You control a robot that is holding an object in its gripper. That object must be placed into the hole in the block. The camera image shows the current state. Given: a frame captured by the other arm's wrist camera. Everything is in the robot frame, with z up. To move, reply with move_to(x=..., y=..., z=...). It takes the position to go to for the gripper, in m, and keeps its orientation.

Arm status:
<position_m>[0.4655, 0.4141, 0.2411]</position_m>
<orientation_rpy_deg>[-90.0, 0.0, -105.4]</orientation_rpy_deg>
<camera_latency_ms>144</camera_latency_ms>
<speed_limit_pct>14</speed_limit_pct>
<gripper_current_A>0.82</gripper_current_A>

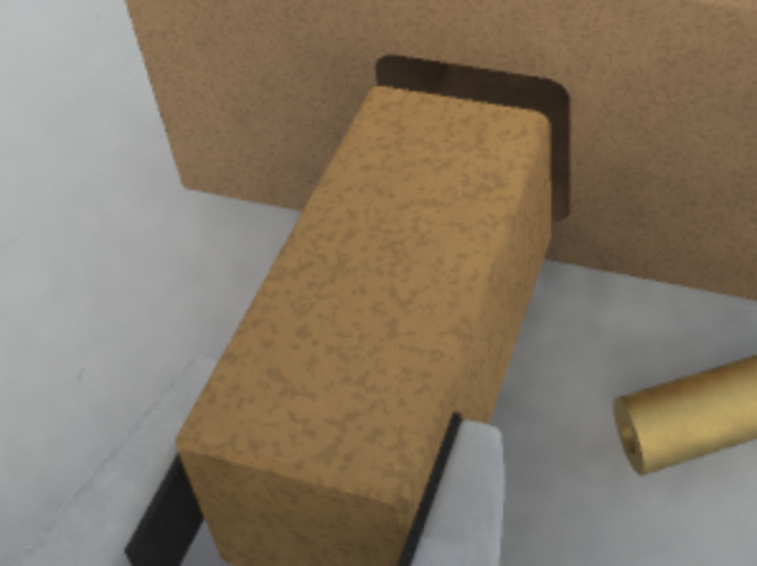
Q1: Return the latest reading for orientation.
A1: [-90.0, 0.0, -105.4]

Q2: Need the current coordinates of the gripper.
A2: [0.4655, 0.4141, 0.2411]
